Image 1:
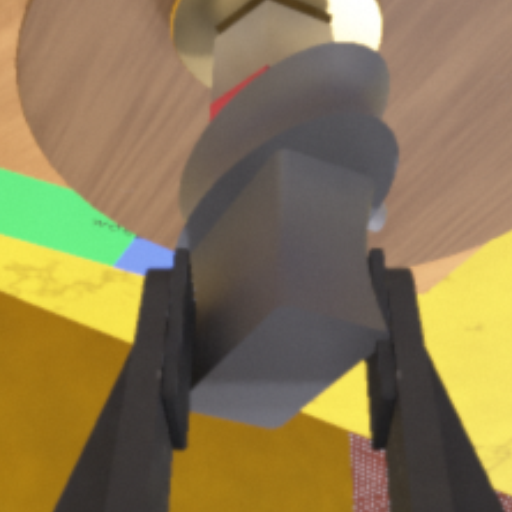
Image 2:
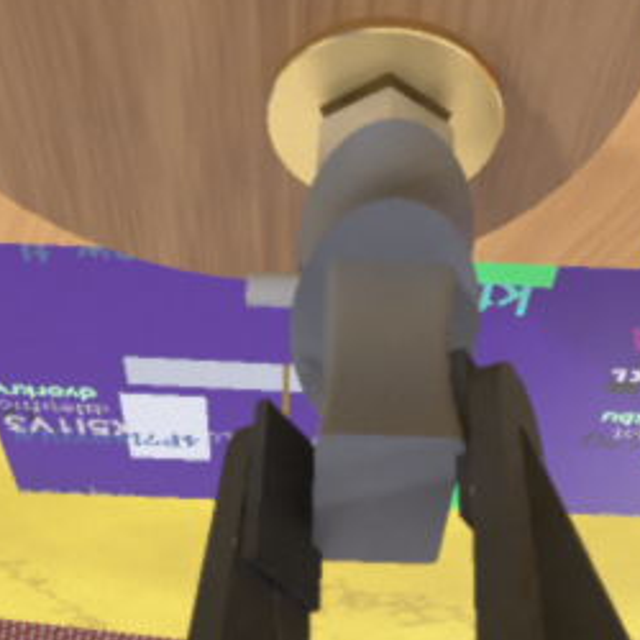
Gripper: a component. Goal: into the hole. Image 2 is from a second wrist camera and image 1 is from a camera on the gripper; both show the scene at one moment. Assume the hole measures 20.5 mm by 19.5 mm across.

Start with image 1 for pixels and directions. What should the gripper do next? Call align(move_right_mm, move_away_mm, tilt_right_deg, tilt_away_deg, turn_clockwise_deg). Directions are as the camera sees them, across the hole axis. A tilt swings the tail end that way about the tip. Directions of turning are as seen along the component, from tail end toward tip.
align(0.1, 0.1, 0, 0, 0)
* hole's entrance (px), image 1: x=276, y=35
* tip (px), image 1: x=276, y=43
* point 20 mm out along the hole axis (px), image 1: x=276, y=120
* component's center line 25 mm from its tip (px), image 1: x=276, y=155
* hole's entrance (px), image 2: x=384, y=126
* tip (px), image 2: x=385, y=136
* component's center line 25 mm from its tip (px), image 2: x=384, y=261
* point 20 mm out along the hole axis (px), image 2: x=384, y=222
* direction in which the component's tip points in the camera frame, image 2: [0.01, -0.74, 0.67]
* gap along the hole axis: 2.3 mm
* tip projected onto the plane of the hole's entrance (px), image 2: x=385, y=126
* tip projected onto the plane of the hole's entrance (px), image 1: x=276, y=34
